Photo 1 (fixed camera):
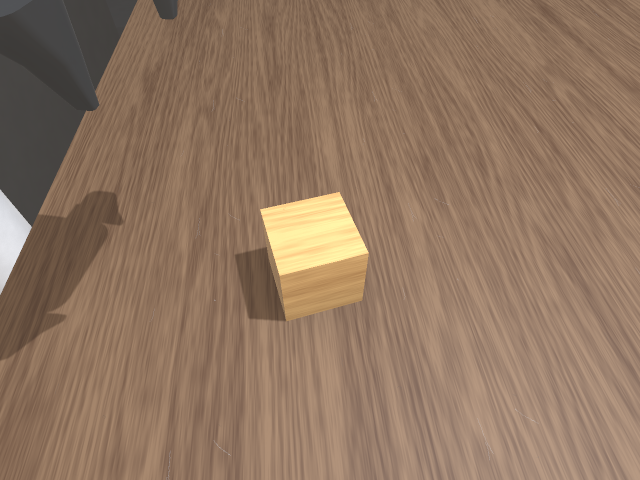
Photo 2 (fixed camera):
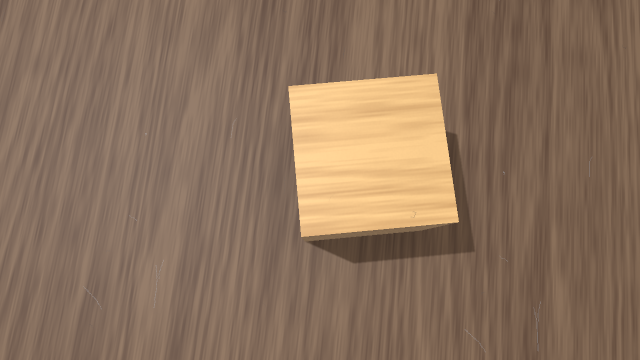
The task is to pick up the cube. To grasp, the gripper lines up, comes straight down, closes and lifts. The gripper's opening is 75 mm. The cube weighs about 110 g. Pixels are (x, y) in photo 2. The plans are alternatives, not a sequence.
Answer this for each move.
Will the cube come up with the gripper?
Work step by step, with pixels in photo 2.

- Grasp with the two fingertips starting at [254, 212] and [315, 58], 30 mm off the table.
Way in: clear.
The fingers overlap it by 28 mm from their tips.
They meet a corner or a slope.
That's too steep for friction to hold.
Answer: No

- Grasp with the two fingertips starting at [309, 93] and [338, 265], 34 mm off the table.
Way in: clear.
The fingers overlap it by 24 mm from their tips.
Width at the pads: 57 mm
Once gripped, the pads press on it head-on.
Weight: about 110 g
Center of mass: [362, 167], 18 mm horizontally from the middle of where it's gripped
The pads can hold that.
Answer: Yes

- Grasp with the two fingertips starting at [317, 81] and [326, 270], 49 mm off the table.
Way in: clear.
The fingers overlap it by 9 mm from their tips.
Width at the pads: 57 mm
Once gripped, the pads press on it about 5° from head-on.
Weight: about 110 g
Center of mass: [362, 167], 19 mm horizontally from the middle of where it's gripped
The pads can hold that.
Answer: Yes
